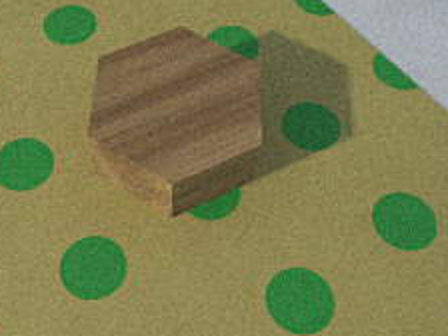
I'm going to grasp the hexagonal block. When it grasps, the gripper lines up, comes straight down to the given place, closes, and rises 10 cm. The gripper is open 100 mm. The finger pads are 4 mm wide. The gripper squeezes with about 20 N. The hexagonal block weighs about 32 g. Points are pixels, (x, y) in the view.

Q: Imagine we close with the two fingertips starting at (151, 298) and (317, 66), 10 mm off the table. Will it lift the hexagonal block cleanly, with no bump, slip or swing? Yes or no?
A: No
